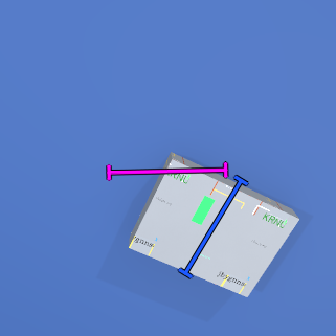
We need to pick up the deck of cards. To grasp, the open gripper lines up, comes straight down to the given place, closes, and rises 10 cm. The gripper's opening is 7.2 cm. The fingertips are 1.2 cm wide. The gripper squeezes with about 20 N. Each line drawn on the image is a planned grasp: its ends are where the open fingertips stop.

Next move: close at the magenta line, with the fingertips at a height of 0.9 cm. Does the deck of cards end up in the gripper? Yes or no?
No
